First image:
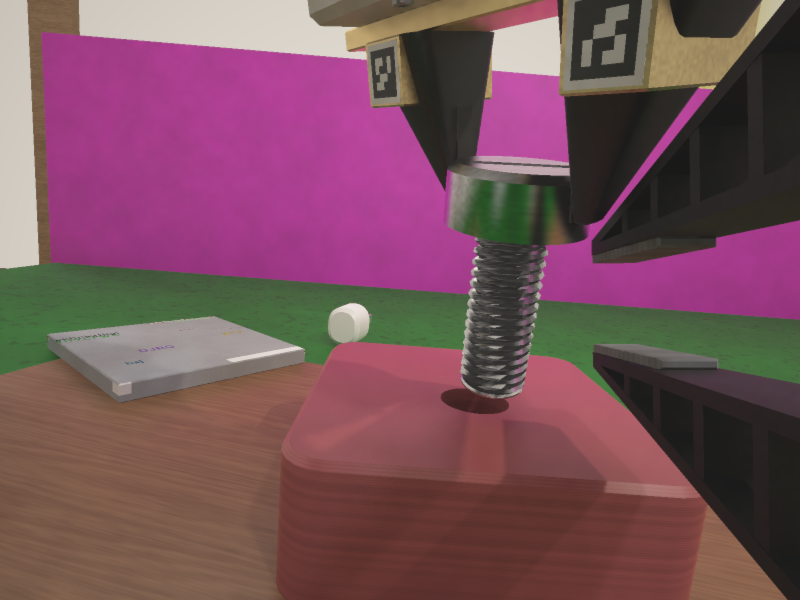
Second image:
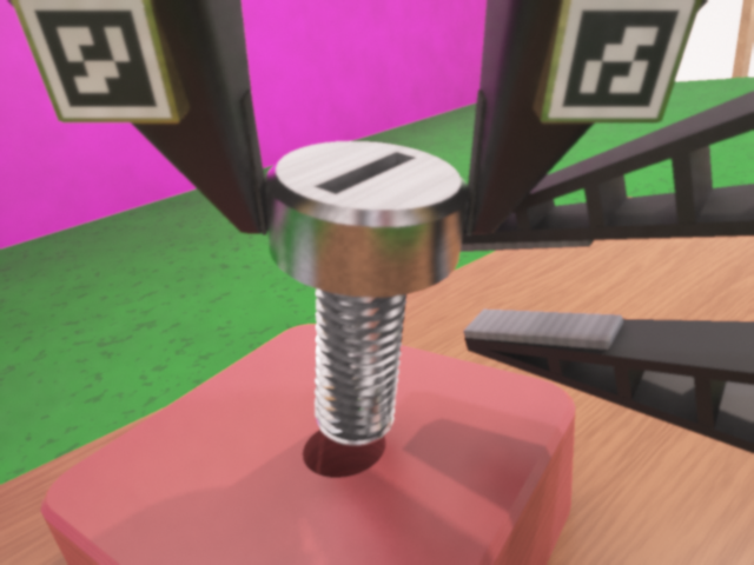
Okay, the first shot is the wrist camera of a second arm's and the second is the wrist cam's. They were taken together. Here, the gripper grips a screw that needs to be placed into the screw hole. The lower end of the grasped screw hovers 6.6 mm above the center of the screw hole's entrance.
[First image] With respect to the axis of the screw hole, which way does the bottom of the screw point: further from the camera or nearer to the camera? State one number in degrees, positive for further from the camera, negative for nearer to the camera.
14

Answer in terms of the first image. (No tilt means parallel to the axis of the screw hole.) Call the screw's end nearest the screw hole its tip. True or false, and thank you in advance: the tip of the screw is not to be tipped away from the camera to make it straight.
True

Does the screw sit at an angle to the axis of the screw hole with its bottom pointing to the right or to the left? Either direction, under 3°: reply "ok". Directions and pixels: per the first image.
ok

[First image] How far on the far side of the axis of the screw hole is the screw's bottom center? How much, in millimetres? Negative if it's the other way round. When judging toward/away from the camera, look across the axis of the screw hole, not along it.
0
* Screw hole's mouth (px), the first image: x=474, y=400
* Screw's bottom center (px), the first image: x=491, y=382
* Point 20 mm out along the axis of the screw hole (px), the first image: x=481, y=338
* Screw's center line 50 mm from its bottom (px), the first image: x=514, y=222
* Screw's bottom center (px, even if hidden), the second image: x=354, y=417
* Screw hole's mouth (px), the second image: x=344, y=447
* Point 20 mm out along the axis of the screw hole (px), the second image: x=332, y=380
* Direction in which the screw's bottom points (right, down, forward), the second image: [-0.08, 0.83, 0.55]
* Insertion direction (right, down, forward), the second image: [0.11, 0.91, 0.41]
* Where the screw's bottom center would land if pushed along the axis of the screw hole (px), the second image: x=357, y=437
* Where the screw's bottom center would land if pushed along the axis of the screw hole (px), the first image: x=488, y=402
